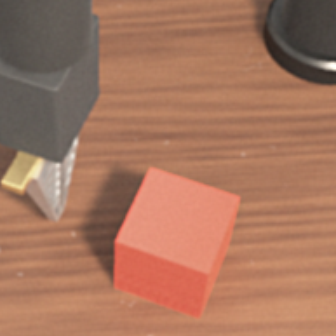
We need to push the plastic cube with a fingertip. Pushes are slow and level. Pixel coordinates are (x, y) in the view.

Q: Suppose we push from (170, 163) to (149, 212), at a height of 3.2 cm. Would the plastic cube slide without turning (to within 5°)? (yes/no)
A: no
